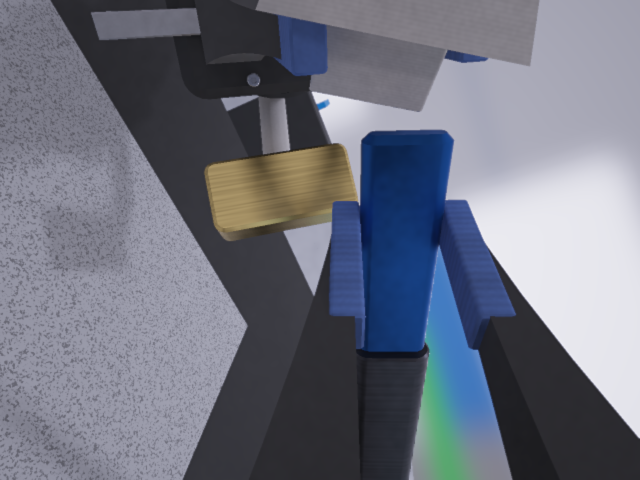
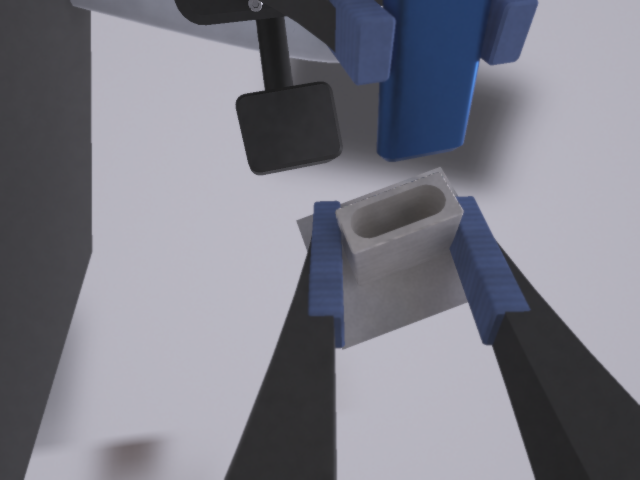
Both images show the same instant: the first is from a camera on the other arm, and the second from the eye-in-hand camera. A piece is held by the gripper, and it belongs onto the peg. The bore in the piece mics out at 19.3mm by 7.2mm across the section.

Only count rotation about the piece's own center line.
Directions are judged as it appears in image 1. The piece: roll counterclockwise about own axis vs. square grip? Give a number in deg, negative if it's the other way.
-18.4
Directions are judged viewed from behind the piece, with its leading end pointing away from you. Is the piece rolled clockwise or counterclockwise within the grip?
Clockwise
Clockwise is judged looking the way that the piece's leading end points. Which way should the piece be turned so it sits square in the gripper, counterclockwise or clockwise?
Counterclockwise
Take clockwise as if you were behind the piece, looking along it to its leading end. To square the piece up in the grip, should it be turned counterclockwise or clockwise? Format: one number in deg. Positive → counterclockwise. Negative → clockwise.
18.4
